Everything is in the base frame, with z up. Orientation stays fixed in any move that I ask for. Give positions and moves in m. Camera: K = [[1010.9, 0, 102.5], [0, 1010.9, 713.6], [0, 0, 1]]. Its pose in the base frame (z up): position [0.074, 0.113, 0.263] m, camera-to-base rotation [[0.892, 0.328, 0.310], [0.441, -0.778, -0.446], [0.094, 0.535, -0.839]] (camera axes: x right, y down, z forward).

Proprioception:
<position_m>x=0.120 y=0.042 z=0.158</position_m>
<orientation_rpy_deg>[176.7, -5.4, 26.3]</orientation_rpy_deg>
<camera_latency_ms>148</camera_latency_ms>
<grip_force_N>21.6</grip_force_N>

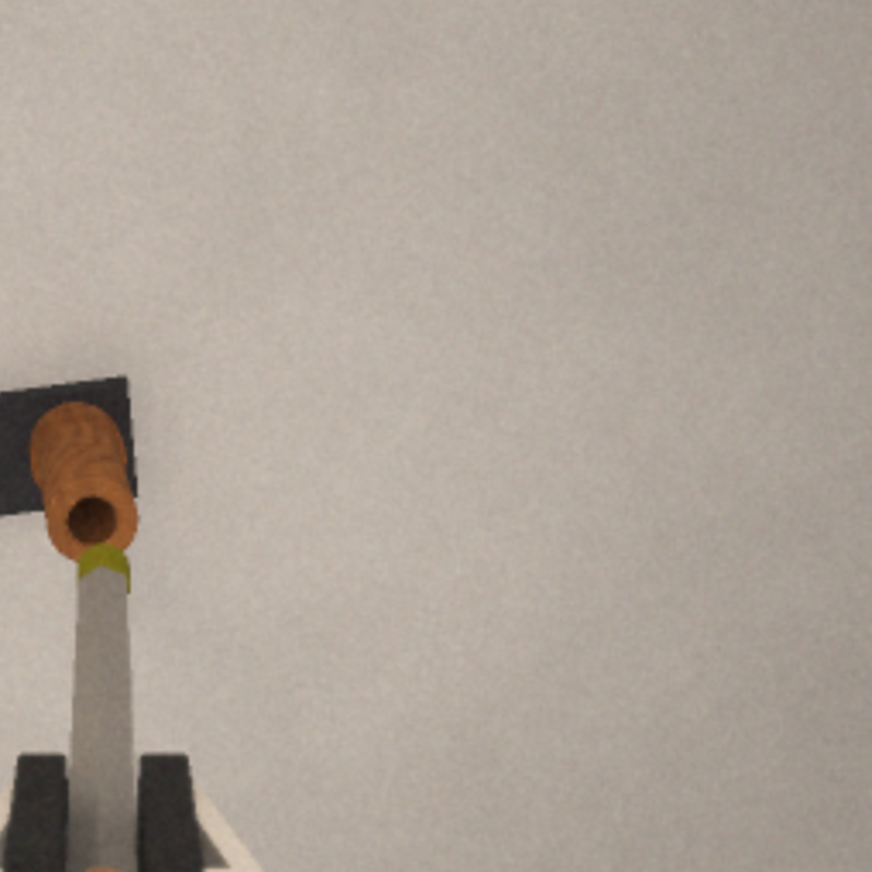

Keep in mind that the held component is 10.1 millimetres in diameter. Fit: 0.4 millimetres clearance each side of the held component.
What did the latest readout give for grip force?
21.6 N
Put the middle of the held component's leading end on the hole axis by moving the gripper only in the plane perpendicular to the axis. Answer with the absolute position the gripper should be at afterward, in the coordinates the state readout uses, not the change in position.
x=0.121 y=0.041 z=0.158
